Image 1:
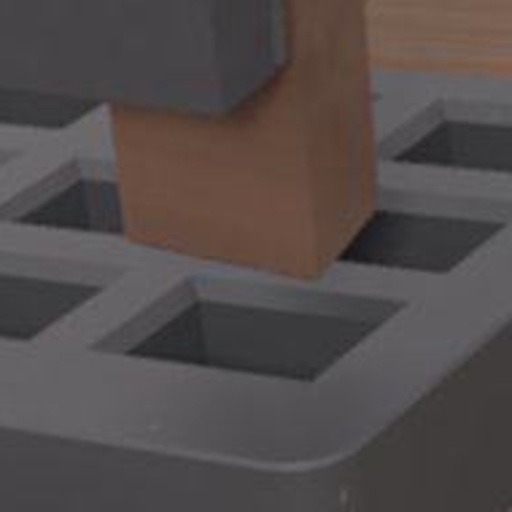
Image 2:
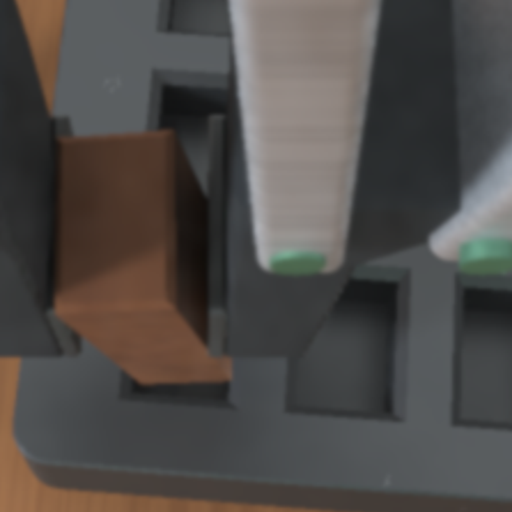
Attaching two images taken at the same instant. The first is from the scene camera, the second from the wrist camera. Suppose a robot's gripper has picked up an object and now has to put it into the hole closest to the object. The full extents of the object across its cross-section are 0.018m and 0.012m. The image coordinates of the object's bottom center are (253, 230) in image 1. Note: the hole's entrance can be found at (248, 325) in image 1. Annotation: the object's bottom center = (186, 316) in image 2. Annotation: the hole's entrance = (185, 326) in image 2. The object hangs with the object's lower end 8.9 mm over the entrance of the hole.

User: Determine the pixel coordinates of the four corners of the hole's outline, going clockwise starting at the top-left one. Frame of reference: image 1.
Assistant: (110, 344), (196, 283), (386, 307), (304, 372)
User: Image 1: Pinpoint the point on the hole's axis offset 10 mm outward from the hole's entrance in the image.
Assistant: (233, 217)
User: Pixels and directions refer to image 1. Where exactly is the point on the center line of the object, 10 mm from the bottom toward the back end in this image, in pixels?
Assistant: (243, 129)
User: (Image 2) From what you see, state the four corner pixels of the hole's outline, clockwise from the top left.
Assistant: (143, 258), (238, 265), (228, 397), (130, 389)
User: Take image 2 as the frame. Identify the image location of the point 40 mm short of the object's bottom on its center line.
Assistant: (122, 231)
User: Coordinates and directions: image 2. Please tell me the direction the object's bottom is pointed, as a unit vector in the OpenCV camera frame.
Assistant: [0.16, 0.15, 0.97]
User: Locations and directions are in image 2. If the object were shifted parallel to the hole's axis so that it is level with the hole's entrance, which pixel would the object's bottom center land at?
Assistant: (187, 338)
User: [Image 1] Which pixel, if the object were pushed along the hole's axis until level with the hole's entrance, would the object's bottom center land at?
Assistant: (266, 326)
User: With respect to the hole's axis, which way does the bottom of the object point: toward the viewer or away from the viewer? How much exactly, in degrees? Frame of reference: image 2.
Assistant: Away, 7°
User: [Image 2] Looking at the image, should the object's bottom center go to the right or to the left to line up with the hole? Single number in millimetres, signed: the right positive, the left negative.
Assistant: -0.2
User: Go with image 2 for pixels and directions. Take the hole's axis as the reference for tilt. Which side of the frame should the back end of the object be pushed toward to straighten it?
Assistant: Right
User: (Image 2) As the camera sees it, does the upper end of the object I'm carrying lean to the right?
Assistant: No
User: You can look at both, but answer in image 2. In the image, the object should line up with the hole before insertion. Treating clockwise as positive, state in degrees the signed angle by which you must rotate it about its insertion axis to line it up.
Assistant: +4°
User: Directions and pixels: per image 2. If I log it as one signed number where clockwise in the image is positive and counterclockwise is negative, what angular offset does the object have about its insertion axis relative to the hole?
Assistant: -4°
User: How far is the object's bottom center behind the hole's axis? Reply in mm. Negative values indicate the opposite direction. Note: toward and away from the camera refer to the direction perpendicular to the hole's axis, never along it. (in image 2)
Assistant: -1.7
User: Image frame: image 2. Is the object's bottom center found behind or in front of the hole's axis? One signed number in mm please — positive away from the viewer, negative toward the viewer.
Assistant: -1.7
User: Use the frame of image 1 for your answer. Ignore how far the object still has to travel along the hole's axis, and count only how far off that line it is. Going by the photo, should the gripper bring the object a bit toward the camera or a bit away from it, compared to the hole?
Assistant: A bit away from the camera, 0.6 mm.
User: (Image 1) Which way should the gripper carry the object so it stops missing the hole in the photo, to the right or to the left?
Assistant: It should carry it to the left.
